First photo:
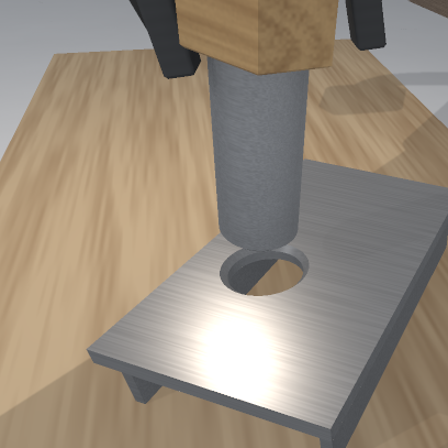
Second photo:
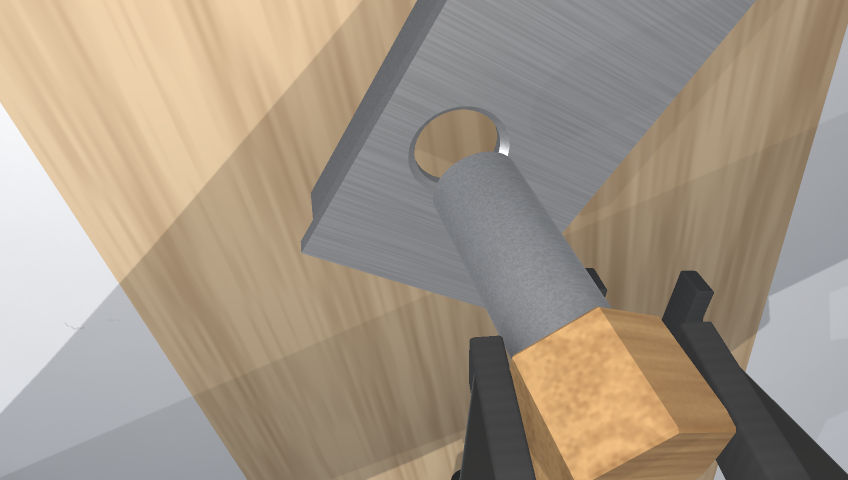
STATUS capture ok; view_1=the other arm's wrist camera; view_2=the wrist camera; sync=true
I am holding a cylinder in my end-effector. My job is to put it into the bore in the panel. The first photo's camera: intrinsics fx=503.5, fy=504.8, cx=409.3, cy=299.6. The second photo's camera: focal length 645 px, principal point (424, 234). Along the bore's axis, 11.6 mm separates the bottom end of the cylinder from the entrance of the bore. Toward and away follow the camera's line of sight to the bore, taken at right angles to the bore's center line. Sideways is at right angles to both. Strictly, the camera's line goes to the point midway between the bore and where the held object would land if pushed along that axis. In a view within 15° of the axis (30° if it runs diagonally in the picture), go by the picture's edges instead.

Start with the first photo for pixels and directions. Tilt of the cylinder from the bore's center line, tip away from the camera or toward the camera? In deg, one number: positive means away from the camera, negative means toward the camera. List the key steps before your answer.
If it were straight, the cylinder would be seen about 57° from end-on
It's seen about 50° from end-on
Its back end leans 57 - 50 = 7° toward the camera, so its tip points away from the camera
Answer: +7
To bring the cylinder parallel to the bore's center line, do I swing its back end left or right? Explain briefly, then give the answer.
Tip at (259, 231)
50 mm back along its center line: (259, 22)
If it were straight, that would be at (218, 9)
The difference has a component of 37.4 px right
At about 5.54 px/mm, that's 37.4 / 5.54 = 6.8 mm
Its back end leans asin(6.8 / 50) = 8° that way, so its tip points left
Answer: Left
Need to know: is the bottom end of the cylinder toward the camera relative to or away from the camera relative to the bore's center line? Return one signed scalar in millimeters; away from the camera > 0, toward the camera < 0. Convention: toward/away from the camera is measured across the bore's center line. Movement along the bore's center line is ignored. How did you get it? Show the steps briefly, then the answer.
The first photo: tip at (259, 231), bore at (265, 267)
The second photo: tip at (472, 182), bore at (459, 152)
Let g be the gap along the axis, d the offset away from the first photo's camera, and s the offset to the right in the first photo
s ≈ 0.2 mm
In the first photo it looks 9.3 mm out along the axis: 0.8 g + 0.6 d = 9.3
In the second photo it looks 6.7 mm out along the axis: 0.57 g - 0.79 d + 0.21 s = 6.7
Solving: g = 11.6 mm, d = 0.0 mm
Answer: 0.0
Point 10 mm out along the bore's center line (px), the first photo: (259, 236)
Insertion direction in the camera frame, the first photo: [-0.04, 0.75, 0.66]
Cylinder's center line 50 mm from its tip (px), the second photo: (586, 377)
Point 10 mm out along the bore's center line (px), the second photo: (469, 177)
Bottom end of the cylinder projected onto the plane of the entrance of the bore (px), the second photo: (460, 153)
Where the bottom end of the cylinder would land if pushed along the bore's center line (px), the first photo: (265, 267)
